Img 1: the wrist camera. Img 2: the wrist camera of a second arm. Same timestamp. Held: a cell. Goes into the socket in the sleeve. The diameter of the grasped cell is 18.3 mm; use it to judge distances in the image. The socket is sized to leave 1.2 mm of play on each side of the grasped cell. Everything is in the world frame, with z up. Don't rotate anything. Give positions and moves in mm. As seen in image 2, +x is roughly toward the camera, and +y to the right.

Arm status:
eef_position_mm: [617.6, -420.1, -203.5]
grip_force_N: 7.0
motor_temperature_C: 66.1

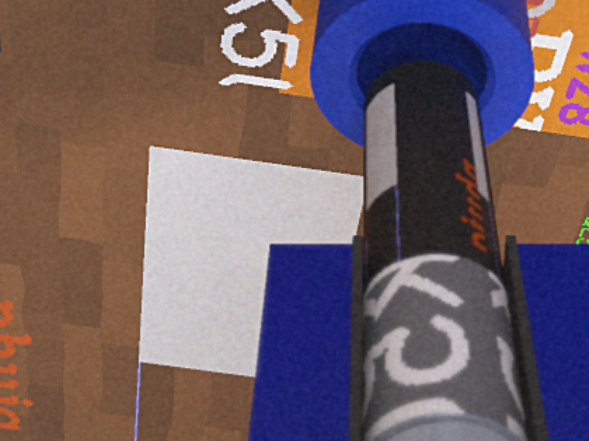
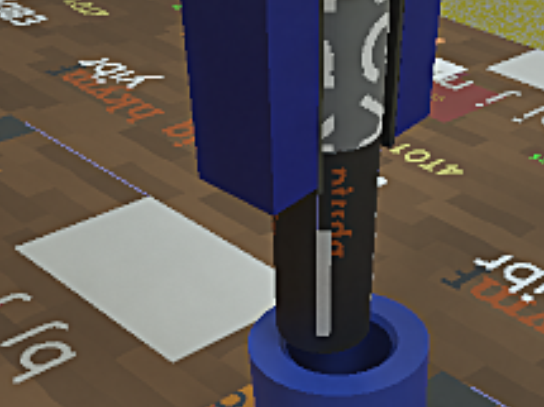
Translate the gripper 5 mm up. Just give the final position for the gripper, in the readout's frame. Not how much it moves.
[617.6, -420.1, -198.5]
